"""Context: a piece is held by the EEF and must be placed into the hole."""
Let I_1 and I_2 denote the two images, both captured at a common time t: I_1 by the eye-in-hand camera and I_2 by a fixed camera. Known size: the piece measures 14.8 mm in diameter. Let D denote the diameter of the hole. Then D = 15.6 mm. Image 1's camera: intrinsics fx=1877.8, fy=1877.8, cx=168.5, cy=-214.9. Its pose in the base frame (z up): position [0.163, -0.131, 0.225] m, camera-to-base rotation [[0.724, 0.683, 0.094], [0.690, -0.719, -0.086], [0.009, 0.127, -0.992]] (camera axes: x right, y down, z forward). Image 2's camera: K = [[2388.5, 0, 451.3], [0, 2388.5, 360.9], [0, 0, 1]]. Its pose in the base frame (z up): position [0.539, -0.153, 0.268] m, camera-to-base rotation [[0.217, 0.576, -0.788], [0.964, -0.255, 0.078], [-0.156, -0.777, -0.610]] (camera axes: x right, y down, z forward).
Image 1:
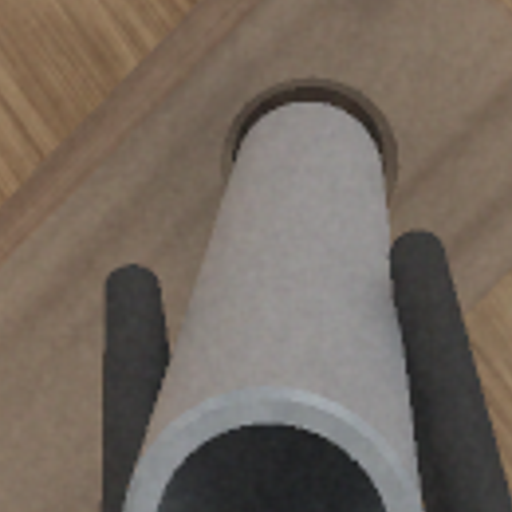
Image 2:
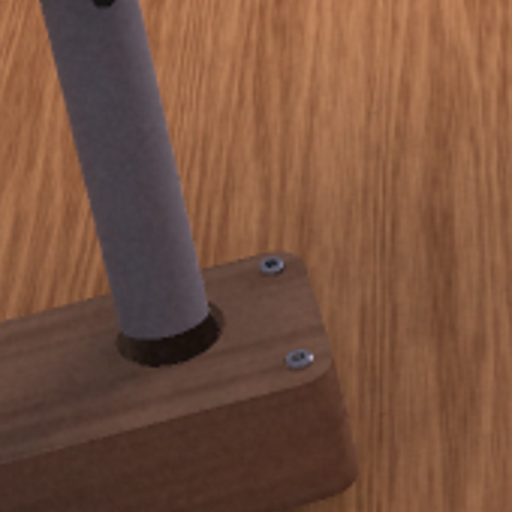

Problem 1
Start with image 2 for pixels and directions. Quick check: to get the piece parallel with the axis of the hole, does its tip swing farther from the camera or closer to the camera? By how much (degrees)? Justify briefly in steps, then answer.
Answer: Tip at (164, 317)
50 mm back along its center line: (96, 29)
If it were straight, that would be at (87, 55)
The difference has a component of 27.8 px farther from the camera
At about 3.17 px/mm, that's 27.8 / 3.17 = 8.8 mm
Its tail end leans asin(8.8 / 50) = 10° that way, so its tip points closer to the camera
=> Farther, 10 degrees

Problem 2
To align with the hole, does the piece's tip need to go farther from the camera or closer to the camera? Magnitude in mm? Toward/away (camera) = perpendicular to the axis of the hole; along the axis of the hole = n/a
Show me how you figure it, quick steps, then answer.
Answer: Image 2: tip at (164, 317), hole at (170, 331)
Image 1: tip at (308, 175), hole at (309, 164)
Let g be the gap along the axis, d the offset away from image 2's camera, and s the offset to the right in image 2
s ≈ -0.4 mm
In image 2 it looks 2.5 mm out along the axis: 0.82 g + 0.58 d = 2.5
In image 1 it looks 1.0 mm out along the axis: 0.33 g - 0.78 d - 0.53 s = 1.0
Solving: g = 2.9 mm, d = 0.2 mm
=> Closer, 0.2 mm

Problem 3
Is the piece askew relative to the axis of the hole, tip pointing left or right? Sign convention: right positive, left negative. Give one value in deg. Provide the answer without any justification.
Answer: -3
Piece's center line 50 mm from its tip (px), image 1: (296, 299)
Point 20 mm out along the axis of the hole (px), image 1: (328, 236)
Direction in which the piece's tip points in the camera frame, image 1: [0.09, 0.03, 1.00]
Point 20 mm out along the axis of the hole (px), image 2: (141, 232)
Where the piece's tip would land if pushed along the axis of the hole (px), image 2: (168, 331)
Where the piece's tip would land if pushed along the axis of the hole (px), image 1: (306, 166)

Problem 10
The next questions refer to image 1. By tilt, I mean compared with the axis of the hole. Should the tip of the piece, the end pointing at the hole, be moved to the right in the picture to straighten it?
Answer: No

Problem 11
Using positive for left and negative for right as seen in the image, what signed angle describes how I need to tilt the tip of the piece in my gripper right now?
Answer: 3°
